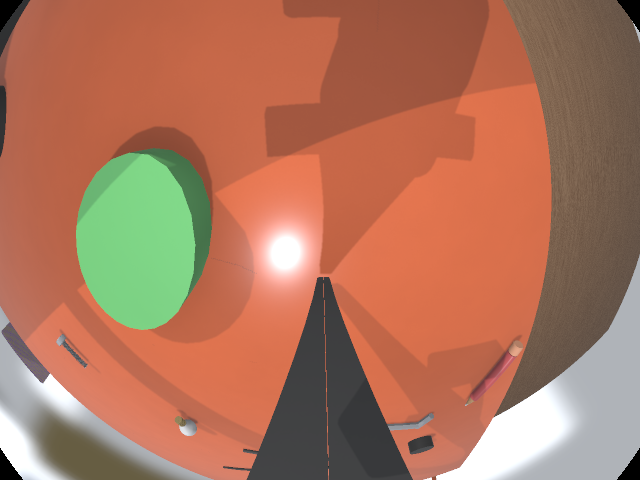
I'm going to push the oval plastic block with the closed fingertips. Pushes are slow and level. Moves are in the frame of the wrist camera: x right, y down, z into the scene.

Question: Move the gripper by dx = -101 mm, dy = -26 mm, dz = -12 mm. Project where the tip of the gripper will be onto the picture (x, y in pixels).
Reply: [141, 230]

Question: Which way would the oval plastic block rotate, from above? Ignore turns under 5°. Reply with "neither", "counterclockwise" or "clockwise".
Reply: counterclockwise
